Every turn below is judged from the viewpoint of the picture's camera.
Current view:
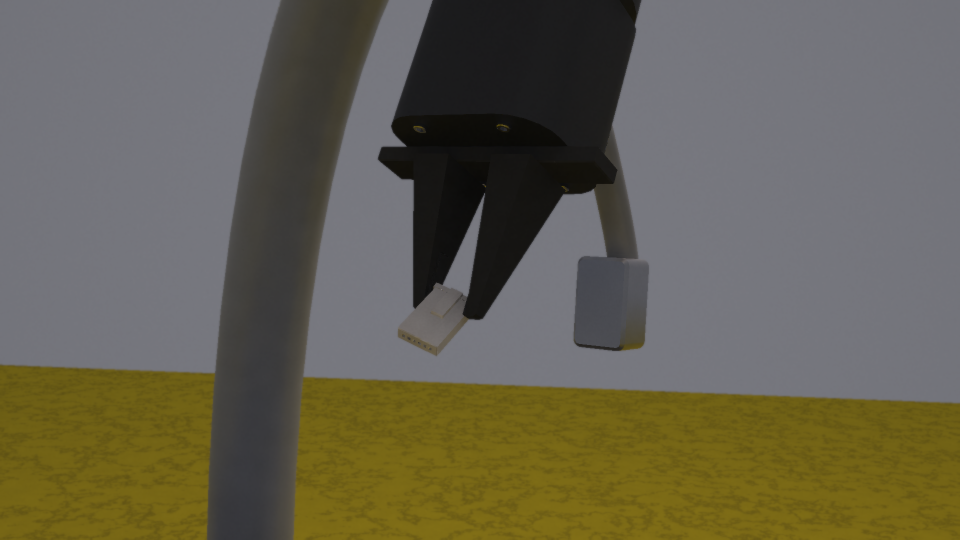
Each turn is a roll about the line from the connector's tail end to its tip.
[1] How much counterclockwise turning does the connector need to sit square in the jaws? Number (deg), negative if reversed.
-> 23
